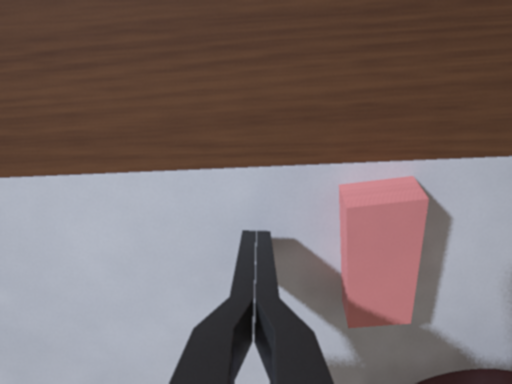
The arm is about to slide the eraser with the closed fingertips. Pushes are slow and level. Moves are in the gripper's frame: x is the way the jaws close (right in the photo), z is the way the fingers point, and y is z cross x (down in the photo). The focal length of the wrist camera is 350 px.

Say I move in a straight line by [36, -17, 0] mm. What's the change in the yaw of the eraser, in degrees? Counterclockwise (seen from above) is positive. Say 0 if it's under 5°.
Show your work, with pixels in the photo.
The push goes from [255, 253] to [373, 215].
In the photo, it goes mostly right.
The center of mass is at [377, 259].
The push's line passes above the center of mass.
Pushing right, above the center of mass, turns it clockwise.
Answer: -27

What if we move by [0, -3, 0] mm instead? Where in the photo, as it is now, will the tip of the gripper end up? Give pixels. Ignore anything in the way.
[255, 246]

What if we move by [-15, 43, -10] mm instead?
[212, 353]
